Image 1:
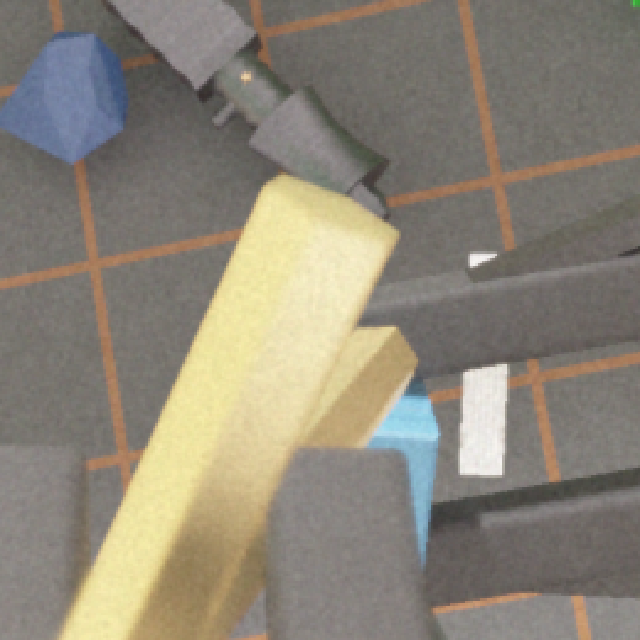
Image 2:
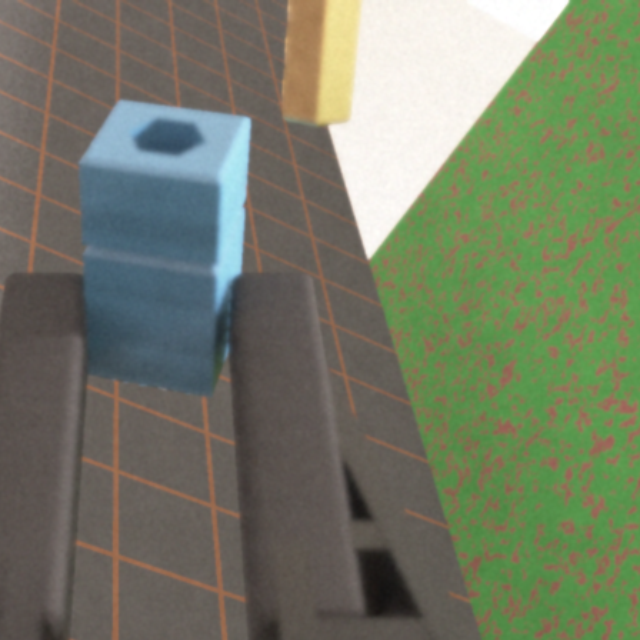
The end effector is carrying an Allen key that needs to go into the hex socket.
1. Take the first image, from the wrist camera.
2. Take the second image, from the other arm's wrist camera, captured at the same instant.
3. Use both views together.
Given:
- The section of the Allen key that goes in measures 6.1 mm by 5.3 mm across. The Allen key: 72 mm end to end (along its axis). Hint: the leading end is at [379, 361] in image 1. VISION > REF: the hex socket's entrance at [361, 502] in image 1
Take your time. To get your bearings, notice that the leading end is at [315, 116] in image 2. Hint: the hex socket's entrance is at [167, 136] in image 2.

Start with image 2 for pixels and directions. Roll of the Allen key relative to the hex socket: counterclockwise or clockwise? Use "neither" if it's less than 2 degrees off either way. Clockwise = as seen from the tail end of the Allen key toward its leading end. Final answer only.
Clockwise

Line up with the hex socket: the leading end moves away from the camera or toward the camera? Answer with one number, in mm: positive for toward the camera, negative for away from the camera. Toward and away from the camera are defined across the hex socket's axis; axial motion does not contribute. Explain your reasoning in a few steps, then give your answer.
Image 2: leading end at [315, 116], hex socket at [167, 136]
Image 1: leading end at [379, 361], hex socket at [361, 502]
Let g be the gap along the axis, d the offset away from image 2's camera, and s the offset to the right in image 2
s ≈ 11.9 mm
In image 2 it looks 1.7 mm out along the axis: 0.87 g + 0.49 d - 0.03 s = 1.7
In image 1 it looks 2.5 mm across the axis (right is positive): -1.0 d + 0.02 s = 2.5
Solving: g = 3.6 mm, d = -2.3 mm
=> -2.3

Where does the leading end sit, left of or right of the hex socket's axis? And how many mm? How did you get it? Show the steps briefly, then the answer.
Leading end at [315, 116], hex socket at [167, 136]
Gap along the axis ≈ 3.6 mm
Pushed straight in, it lands at [311, 156]
Its miss has a component of 145.1 px right
Scale that way ≈ 12.21 px/mm
Offset = 145.1 / 12.21 = 11.9 mm
=> Right, 11.9 mm

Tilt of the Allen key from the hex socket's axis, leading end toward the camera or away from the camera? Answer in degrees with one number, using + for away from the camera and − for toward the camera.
-12

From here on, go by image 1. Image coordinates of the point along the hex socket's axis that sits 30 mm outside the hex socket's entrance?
[374, 624]

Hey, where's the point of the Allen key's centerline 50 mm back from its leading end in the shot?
[213, 567]

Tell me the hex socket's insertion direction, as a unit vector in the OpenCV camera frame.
[0.06, -0.32, 0.95]

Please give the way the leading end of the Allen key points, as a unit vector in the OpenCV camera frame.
[0.27, -0.33, 0.90]

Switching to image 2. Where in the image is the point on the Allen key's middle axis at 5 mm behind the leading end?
[320, 53]

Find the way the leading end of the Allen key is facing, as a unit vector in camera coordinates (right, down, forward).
[-0.02, 0.89, 0.46]

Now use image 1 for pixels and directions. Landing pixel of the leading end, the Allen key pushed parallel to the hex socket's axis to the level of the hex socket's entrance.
[378, 352]

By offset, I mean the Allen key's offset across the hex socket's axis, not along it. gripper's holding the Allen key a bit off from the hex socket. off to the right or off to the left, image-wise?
to the right

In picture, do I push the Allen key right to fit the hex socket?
No
